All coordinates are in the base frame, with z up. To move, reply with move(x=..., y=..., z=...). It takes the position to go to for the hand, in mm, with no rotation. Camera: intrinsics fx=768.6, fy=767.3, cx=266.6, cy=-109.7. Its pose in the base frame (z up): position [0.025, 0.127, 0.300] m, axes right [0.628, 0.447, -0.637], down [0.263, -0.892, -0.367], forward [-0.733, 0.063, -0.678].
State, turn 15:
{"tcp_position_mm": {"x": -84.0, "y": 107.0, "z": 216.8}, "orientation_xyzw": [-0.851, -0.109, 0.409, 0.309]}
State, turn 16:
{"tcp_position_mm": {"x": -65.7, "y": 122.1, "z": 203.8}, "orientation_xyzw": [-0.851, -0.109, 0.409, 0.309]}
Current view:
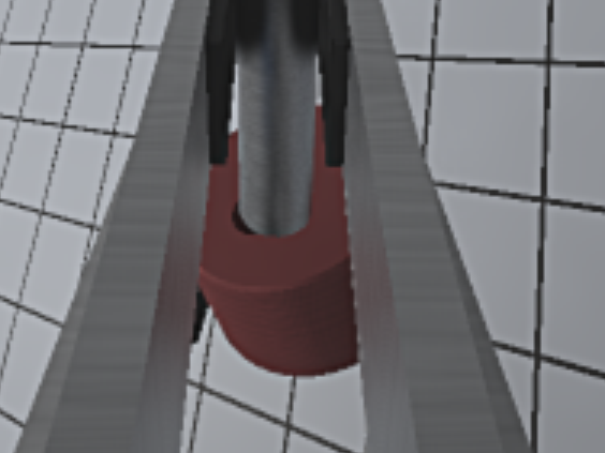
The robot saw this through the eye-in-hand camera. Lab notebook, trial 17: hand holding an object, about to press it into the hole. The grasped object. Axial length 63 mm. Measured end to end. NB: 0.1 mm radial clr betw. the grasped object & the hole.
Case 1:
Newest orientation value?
[-0.851, -0.109, 0.409, 0.309]
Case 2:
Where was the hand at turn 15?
{"x": -84.0, "y": 107.0, "z": 216.8}
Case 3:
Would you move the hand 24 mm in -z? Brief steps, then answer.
Now at {"x": -65.7, "y": 122.1, "z": 203.8}
Move by {"x": 0.0, "y": 0.0, "z": -24.0}
x: -65.7 + 0.0 = -65.7
y: 122.1 + 0.0 = 122.1
z: 203.8 - 24.0 = 179.8
Answer: move(x=-65.7, y=122.1, z=179.8)
